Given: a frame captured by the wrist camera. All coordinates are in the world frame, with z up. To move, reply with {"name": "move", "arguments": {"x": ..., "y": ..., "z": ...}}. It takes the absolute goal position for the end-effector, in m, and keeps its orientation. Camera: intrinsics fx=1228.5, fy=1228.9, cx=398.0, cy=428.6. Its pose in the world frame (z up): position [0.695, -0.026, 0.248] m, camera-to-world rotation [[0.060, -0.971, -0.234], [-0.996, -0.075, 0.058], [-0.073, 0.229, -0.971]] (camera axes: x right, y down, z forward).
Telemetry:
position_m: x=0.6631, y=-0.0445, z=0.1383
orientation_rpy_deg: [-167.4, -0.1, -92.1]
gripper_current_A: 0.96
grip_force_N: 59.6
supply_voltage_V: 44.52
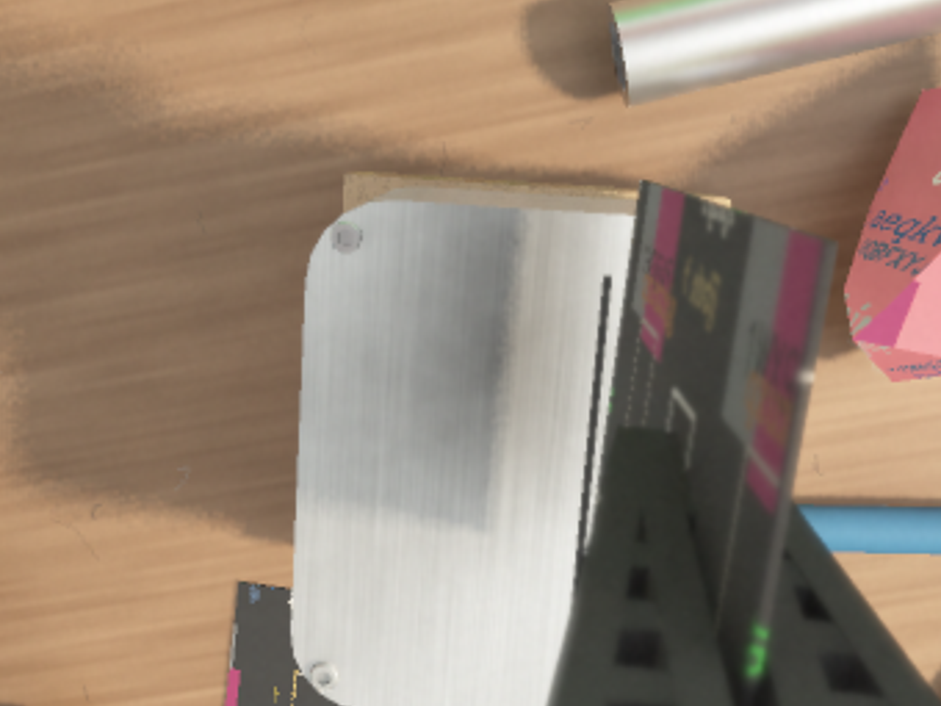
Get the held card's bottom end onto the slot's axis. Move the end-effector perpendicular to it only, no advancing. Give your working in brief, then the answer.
Now at x=0.6631, y=-0.0445, z=0.1383
Move by x=-0.0139, y=0.0008, z=0.0000
x: 0.6631 - 0.0139 = 0.6492
y: -0.0445 + 0.0008 = -0.0437
z: 0.1383 + 0.0000 = 0.1383
Answer: {"name": "move", "arguments": {"x": 0.6492, "y": -0.0437, "z": 0.1383}}
